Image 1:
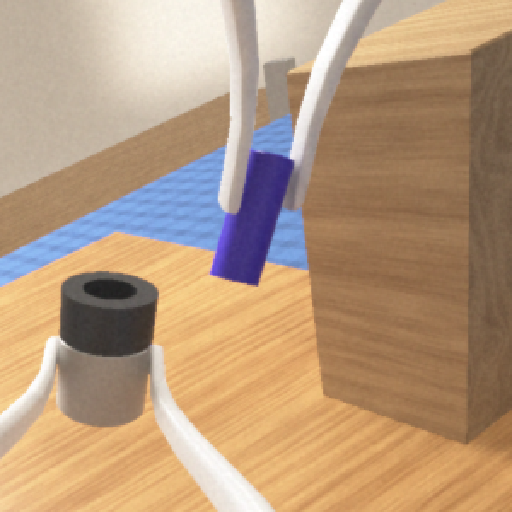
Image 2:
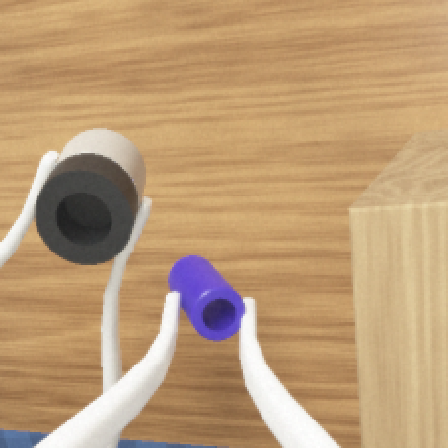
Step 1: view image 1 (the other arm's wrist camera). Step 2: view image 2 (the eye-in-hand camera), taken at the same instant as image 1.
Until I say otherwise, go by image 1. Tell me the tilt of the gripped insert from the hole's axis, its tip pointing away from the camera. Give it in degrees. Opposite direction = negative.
-17
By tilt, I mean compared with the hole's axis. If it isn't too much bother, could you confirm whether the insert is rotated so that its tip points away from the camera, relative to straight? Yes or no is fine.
No
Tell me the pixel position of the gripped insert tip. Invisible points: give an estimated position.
(233, 280)
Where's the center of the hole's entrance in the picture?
(109, 289)
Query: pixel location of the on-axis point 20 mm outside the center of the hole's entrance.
(116, 204)
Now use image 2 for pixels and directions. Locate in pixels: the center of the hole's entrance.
(83, 219)
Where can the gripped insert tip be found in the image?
(192, 279)
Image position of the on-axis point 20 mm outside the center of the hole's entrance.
(68, 255)
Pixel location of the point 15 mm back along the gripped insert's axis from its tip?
(205, 297)
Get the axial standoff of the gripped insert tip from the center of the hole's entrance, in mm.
4.4 mm
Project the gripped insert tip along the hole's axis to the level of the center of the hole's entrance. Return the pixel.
(193, 271)
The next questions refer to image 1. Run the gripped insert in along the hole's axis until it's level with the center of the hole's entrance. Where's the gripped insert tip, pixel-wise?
(230, 298)
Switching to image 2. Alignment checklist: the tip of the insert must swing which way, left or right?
right
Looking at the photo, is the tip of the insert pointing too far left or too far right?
It's pointing too far left.
